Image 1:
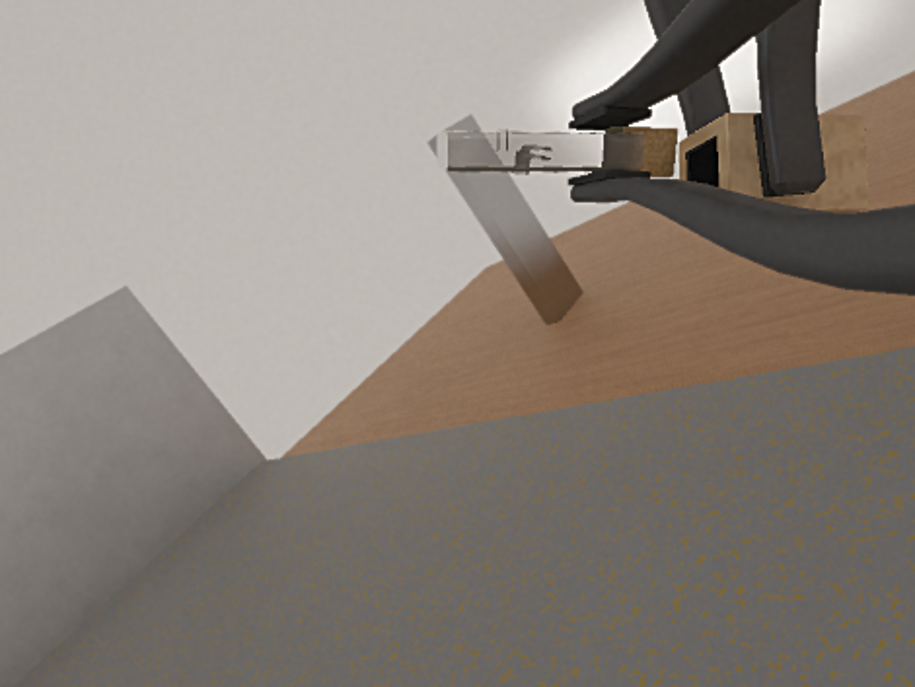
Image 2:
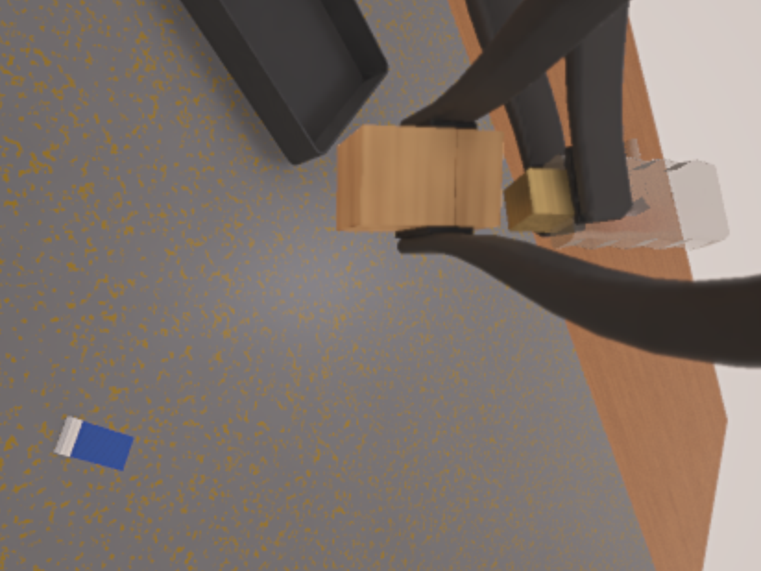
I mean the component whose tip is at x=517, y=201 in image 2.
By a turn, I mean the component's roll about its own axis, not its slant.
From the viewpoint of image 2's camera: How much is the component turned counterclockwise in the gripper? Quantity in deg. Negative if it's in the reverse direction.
10
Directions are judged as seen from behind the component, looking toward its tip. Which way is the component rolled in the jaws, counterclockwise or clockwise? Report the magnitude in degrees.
Clockwise, 10°
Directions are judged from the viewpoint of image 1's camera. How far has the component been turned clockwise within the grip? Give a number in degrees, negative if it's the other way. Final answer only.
10
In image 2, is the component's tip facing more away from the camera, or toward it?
Toward
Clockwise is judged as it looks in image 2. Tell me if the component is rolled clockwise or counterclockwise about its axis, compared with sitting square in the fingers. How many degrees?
Counterclockwise, 10°
